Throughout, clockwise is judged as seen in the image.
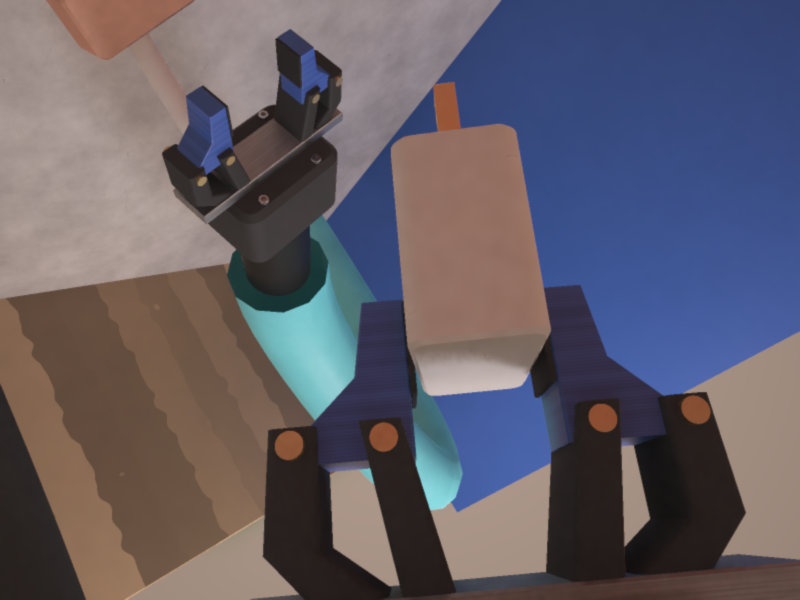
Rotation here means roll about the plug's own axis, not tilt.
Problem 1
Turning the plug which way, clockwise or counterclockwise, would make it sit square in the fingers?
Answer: Clockwise
